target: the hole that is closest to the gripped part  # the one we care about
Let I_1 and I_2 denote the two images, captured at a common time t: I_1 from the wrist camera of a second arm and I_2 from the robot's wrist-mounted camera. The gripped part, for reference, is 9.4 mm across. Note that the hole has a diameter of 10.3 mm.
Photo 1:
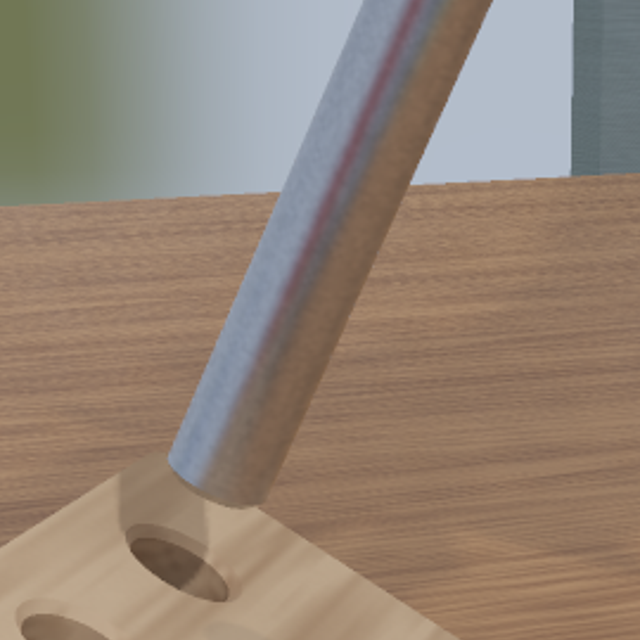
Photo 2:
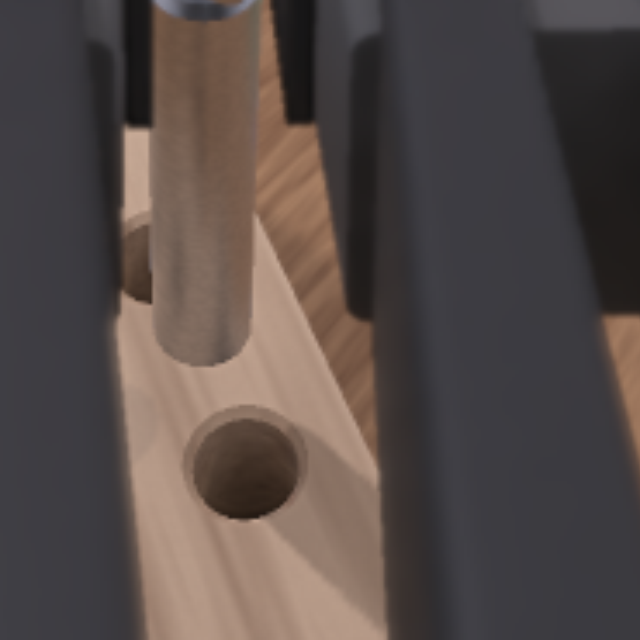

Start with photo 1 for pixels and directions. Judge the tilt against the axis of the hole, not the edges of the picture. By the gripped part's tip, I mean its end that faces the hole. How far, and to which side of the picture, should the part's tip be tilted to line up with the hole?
5° to the left

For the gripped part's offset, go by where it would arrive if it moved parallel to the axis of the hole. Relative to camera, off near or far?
Near

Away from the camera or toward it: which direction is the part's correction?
Away from the camera.

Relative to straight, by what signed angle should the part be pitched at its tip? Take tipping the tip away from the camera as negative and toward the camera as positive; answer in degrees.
-2°

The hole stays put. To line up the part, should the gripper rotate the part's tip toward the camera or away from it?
Rotate the tip 2° away from the camera.

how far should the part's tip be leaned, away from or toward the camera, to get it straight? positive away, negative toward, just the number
+2°

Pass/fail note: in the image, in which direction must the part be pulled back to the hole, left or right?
Right

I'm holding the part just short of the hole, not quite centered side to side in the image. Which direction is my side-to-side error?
Leftward.

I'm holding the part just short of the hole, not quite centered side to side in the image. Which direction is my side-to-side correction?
Rightward.
